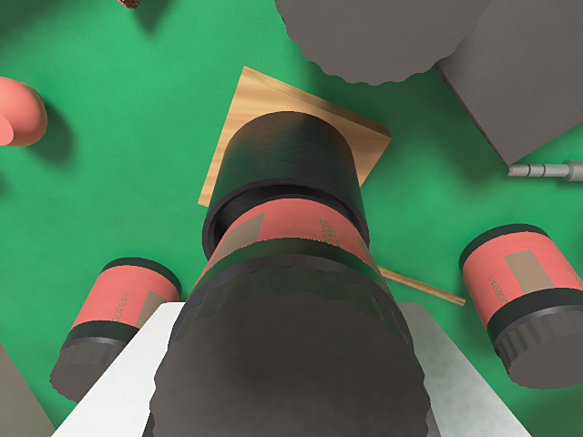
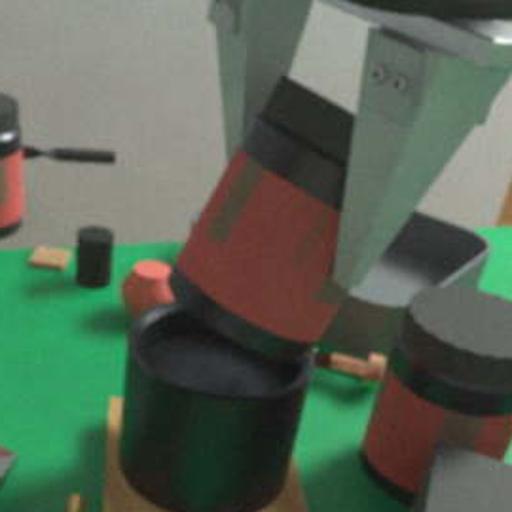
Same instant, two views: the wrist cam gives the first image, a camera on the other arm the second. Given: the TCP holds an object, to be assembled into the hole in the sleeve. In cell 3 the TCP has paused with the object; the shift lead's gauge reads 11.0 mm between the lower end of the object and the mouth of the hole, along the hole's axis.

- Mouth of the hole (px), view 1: (285,247)
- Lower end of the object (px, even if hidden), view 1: (292,264)
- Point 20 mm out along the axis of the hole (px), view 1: (284,286)
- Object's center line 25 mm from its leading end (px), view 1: (291,295)
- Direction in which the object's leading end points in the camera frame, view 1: [0.01, -0.27, 0.96]
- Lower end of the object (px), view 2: (234,320)
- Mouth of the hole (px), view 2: (221,344)
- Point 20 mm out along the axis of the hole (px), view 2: (229,294)
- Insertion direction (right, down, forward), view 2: [-0.10, 0.82, 0.57]
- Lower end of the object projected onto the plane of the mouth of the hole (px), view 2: (229,347)
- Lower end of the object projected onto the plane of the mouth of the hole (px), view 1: (292,244)
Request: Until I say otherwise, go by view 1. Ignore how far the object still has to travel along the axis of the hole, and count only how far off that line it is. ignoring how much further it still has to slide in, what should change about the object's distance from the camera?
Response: make it farther
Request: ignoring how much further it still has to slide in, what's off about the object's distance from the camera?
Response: it's too close
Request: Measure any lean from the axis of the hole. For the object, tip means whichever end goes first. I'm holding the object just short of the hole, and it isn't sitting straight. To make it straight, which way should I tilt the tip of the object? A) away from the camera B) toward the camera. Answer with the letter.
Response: B
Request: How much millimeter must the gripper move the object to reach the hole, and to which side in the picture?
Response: 3 mm to the left
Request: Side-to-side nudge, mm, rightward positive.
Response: -3 mm
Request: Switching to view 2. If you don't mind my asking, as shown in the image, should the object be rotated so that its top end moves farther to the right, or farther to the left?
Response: Its top end should move 20.3° farther to the left.
